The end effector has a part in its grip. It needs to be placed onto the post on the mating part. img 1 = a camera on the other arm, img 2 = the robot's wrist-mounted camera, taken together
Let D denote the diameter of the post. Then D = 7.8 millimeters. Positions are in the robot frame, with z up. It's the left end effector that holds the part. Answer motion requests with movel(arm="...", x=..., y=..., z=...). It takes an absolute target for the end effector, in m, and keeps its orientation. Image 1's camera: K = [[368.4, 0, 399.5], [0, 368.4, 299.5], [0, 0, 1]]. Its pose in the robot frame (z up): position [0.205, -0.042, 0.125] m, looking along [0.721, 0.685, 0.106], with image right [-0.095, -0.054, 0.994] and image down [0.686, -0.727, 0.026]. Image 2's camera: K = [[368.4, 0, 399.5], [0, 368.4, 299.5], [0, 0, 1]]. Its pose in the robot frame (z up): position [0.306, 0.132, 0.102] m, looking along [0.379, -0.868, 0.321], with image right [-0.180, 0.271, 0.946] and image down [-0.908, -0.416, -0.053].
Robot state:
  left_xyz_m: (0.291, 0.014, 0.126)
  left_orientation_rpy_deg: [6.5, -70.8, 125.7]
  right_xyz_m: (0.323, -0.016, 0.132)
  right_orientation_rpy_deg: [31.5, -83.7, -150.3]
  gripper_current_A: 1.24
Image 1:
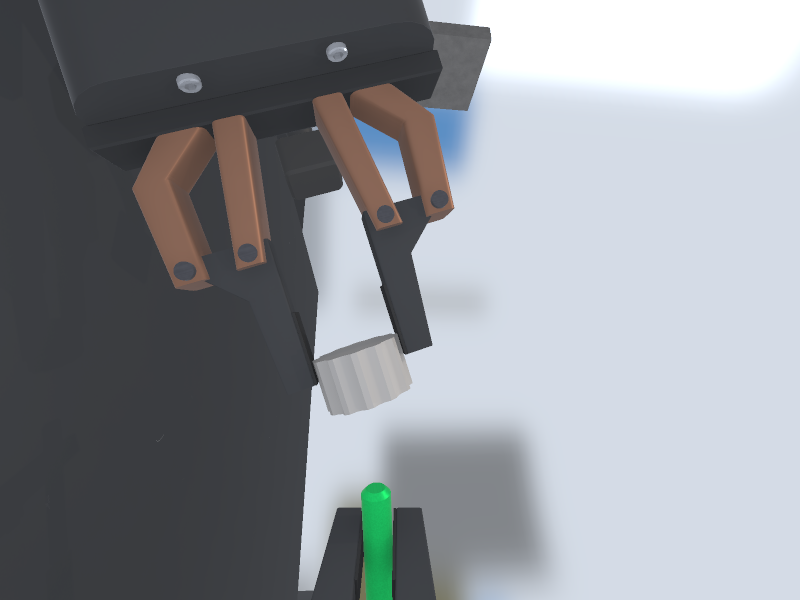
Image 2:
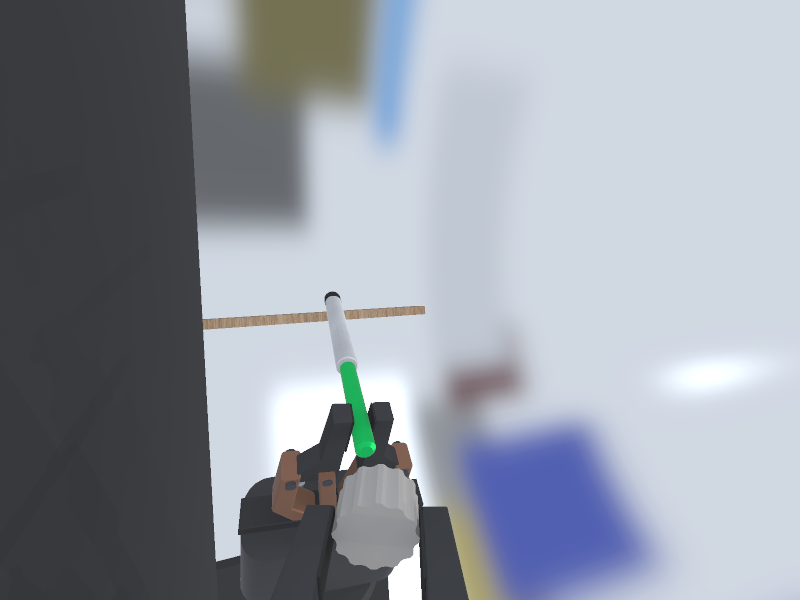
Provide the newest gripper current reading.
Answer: 1.24 A

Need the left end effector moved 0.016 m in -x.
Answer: movel(arm="left", x=0.275, y=0.014, z=0.126)

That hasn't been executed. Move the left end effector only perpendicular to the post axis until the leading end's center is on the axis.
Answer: movel(arm="left", x=0.288, y=0.010, z=0.126)
